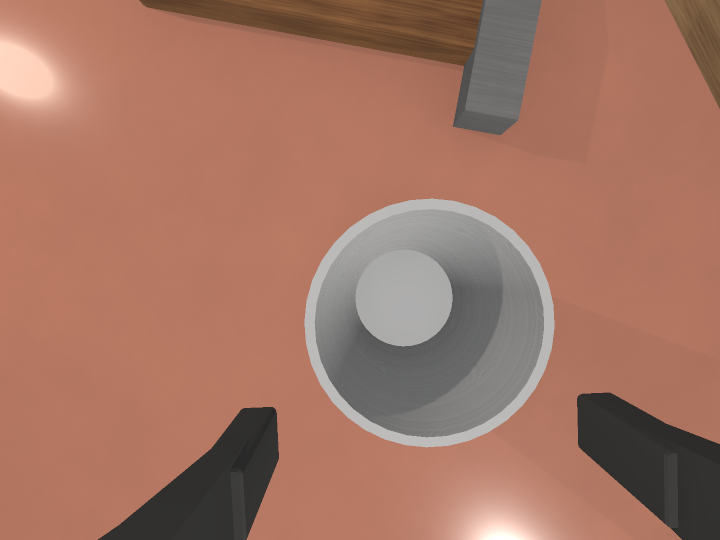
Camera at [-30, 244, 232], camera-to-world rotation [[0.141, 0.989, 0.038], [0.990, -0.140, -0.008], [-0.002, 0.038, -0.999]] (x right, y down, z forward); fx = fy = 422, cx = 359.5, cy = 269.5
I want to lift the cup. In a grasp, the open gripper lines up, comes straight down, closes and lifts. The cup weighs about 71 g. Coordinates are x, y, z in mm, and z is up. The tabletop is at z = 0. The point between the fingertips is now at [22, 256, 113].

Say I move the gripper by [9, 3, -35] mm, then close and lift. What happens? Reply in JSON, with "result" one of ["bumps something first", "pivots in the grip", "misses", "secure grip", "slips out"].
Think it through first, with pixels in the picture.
Open fingertips: [307, 416] and [537, 407]
Their height above the table: 78 mm
Way in: clear.
The fingers overlap it by 11 mm from their tips.
They meet a corner or a slope.
That's too steep for friction to hold.
Answer: {"result": "slips out"}

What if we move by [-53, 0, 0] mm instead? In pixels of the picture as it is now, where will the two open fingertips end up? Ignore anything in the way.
[249, 248] and [553, 234]

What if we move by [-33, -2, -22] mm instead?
[270, 311] and [525, 300]

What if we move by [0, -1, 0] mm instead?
[272, 434] and [571, 422]
